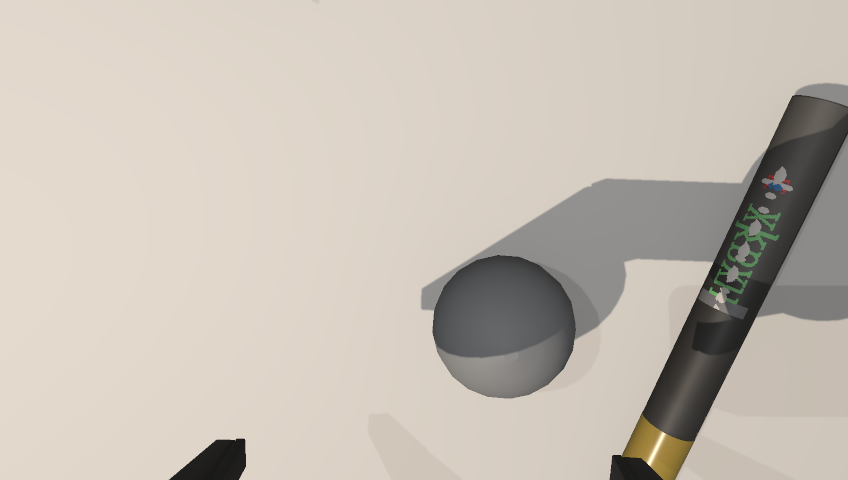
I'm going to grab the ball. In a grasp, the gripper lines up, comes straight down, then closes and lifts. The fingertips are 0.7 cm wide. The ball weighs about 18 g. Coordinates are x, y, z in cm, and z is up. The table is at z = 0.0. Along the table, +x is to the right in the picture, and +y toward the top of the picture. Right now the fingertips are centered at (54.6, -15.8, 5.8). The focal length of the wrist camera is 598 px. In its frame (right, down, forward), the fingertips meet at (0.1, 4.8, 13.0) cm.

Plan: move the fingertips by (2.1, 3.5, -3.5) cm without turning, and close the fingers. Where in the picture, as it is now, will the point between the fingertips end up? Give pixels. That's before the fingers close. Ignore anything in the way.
(512, 261)

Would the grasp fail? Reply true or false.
true

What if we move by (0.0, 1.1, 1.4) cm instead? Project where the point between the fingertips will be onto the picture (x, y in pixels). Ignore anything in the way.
(425, 451)

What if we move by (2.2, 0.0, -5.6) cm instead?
(503, 355)

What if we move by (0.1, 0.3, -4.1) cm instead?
(432, 367)

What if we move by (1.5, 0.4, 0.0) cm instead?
(499, 443)

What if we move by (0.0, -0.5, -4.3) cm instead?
(430, 388)
